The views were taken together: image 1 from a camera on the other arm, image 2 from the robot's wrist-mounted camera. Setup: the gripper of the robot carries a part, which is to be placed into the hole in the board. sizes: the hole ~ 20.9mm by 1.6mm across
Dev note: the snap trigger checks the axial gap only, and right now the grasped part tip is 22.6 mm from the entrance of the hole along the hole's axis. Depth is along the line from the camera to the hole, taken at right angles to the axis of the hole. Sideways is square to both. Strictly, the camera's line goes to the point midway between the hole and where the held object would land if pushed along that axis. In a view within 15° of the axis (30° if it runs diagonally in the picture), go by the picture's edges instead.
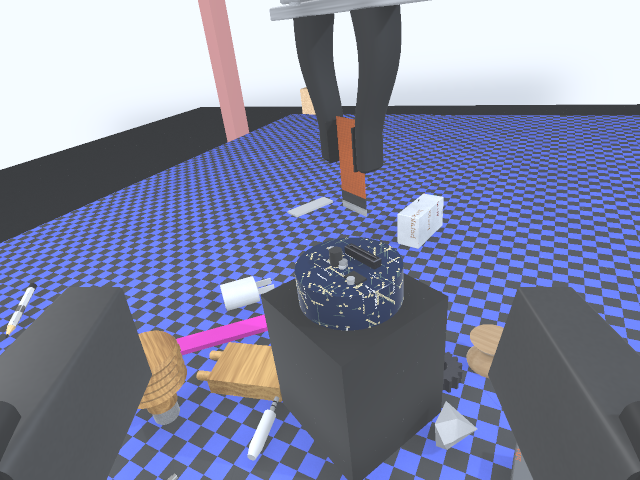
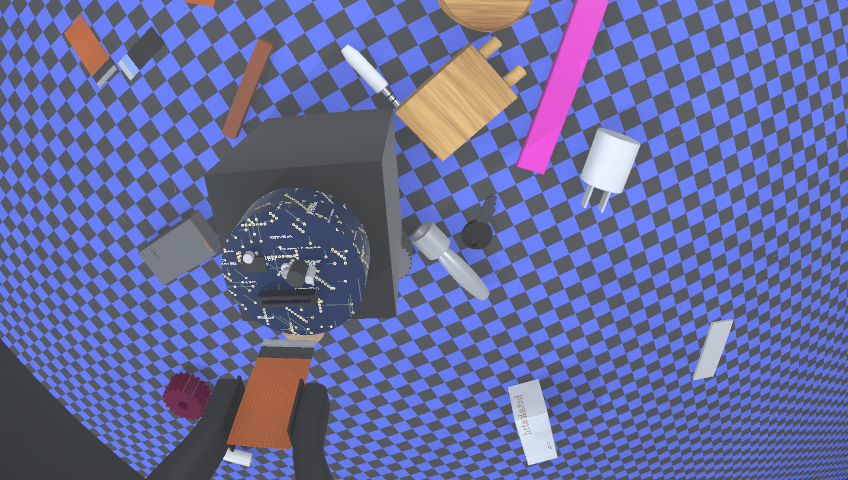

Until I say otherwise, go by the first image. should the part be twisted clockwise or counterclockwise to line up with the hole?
counterclockwise

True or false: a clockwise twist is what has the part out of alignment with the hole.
True

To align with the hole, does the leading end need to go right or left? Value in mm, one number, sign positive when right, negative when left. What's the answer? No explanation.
+2.8

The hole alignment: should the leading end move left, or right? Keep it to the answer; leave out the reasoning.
right

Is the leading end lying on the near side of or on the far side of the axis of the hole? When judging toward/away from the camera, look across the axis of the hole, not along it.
far side

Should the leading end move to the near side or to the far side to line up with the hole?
near side
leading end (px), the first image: [354, 210]
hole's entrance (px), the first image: [362, 251]
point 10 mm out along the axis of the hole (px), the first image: [361, 236]
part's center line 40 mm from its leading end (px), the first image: [349, 137]
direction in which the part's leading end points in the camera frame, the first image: [0.10, 0.87, 0.48]
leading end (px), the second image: [289, 340]
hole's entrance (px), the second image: [286, 301]
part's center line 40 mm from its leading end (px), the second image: [264, 423]
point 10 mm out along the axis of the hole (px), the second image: [280, 316]
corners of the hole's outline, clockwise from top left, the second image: [261, 300], [310, 299], [311, 302], [262, 303]
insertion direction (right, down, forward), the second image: [-0.02, -0.47, 0.88]
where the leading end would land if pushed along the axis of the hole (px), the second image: [301, 304]
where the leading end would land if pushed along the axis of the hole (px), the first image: [356, 246]

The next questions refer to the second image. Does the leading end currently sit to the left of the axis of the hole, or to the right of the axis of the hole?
right

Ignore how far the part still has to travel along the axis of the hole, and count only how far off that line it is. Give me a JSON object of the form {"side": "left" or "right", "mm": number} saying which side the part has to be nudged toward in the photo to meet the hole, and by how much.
{"side": "left", "mm": 6.3}
